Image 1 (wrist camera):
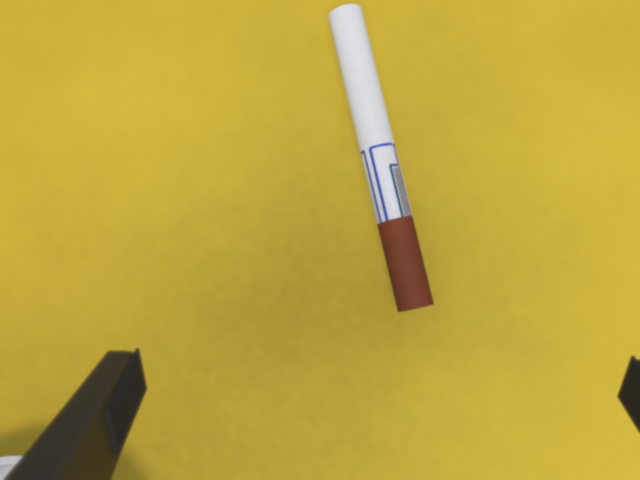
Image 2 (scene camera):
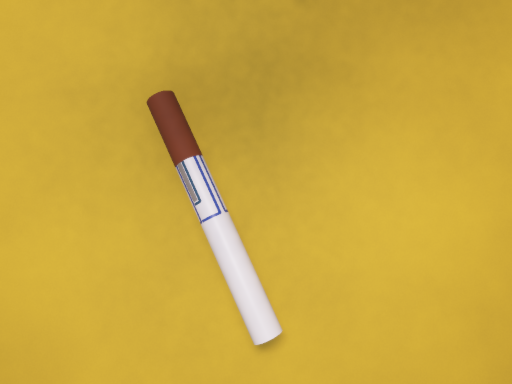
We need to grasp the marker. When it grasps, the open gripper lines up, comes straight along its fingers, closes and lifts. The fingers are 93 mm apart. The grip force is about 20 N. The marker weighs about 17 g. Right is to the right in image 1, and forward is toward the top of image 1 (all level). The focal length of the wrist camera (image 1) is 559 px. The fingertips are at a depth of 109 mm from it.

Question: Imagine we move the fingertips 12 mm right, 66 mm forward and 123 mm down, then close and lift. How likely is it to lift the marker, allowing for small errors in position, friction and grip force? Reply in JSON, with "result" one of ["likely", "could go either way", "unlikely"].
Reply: {"result": "unlikely"}
